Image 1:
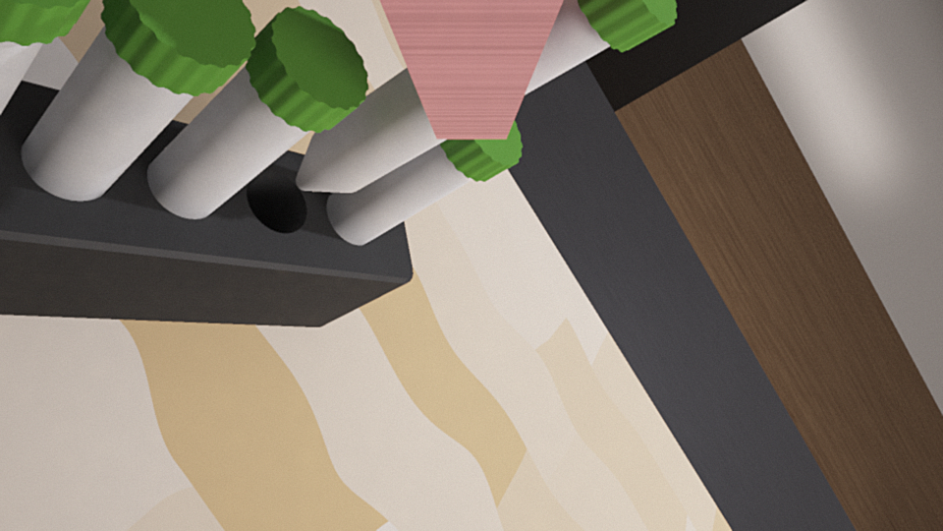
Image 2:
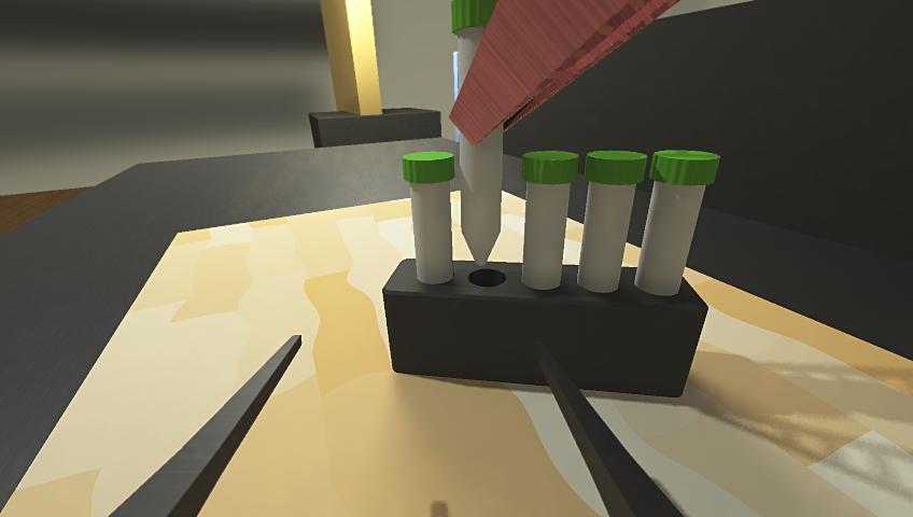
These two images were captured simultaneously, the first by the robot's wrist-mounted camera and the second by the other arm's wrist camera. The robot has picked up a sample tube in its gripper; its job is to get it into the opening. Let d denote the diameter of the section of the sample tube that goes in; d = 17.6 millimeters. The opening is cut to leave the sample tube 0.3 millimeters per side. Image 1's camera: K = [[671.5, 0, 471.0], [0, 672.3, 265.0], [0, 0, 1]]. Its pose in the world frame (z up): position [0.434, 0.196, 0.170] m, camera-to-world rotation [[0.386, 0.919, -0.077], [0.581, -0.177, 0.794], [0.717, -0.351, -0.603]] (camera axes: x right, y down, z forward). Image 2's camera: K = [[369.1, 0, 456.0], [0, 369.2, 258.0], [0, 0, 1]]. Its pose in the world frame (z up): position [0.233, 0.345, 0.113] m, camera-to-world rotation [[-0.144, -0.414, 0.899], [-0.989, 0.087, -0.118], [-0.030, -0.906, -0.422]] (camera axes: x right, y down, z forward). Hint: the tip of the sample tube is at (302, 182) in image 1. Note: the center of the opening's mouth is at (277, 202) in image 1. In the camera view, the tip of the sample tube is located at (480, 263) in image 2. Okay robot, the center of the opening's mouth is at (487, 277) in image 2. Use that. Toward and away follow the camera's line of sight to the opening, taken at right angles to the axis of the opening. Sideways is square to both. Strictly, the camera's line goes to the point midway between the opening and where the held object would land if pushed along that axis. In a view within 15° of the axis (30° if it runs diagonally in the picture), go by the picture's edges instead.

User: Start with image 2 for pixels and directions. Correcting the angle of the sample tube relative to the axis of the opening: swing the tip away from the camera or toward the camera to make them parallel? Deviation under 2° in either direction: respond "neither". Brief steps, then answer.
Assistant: If it were straight, the sample tube would be seen about 64° from end-on
It's seen about 68° from end-on
Its rear end leans 68 - 64 = 4° away from the camera, so its tip points toward the camera
So: Away
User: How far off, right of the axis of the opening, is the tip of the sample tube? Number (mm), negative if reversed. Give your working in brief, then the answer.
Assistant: Tip at (480, 263), opening at (487, 277)
Gap along the axis ≈ 8.2 mm
Pushed straight in, it lands at (480, 279)
Its miss has a component of 6.2 px left
Scale that way ≈ 2.13 px/mm
Offset = 6.2 / 2.13 = 2.9 mm
So: -2.9
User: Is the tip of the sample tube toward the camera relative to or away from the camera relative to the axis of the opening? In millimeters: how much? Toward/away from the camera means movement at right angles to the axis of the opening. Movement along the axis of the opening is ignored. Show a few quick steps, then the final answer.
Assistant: Image 2: tip at (480, 263), opening at (487, 277)
Image 1: tip at (302, 182), opening at (277, 202)
Let g be the gap along the axis, d the offset away from image 2's camera, and s the offset to the right in image 2
s ≈ -2.9 mm
In image 2 it looks 6.3 mm out along the axis: 0.88 g + 0.47 d = 6.3
In image 1 it looks -0.1 mm across the axis (down is positive): 0.82 d - 0.58 s = -0.1
Solving: g = 8.3 mm, d = -2.2 mm
So: Toward, 2.2 mm
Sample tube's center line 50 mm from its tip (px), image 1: (434, 99)
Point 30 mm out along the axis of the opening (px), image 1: (345, 151)
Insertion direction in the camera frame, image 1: [-0.72, 0.35, 0.60]
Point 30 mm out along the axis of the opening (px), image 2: (487, 217)
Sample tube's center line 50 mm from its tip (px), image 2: (481, 150)
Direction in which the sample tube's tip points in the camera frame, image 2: [0.02, 0.93, 0.36]
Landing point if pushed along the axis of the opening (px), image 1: (285, 195)
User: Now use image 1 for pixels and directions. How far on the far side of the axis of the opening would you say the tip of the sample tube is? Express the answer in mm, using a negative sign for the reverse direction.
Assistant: +3.6
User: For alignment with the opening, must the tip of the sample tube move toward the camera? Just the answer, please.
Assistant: Yes
